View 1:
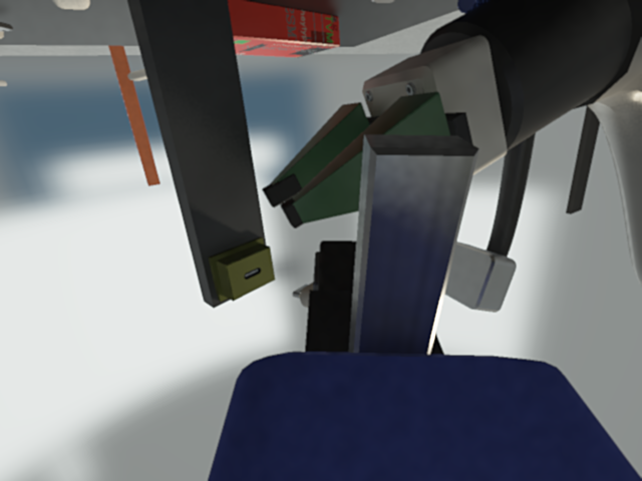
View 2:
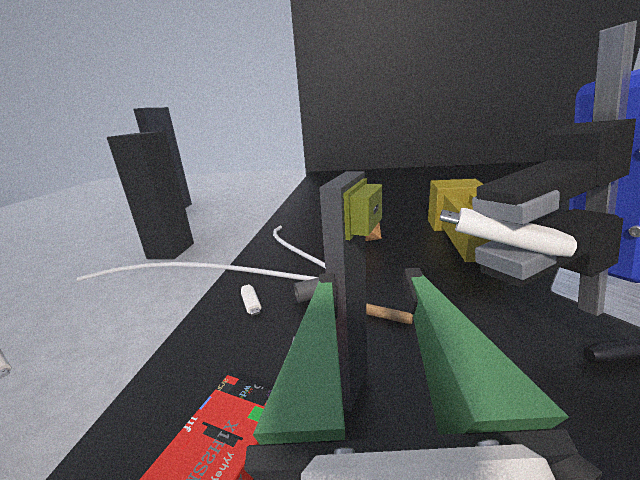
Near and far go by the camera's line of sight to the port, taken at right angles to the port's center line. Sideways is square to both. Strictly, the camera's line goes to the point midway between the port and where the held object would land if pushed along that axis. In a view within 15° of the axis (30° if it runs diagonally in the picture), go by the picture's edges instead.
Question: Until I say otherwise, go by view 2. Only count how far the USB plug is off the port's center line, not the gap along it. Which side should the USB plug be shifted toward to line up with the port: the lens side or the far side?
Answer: the far side
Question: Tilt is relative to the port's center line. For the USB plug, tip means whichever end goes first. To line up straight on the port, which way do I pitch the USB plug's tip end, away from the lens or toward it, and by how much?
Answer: Away from the lens, 4.8°
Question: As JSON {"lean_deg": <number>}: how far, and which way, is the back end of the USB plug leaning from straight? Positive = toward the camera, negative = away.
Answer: {"lean_deg": -4.8}
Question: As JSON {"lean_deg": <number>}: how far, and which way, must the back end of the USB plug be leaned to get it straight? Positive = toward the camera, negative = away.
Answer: {"lean_deg": 4.8}
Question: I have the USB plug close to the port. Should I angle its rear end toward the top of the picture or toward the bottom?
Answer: Top
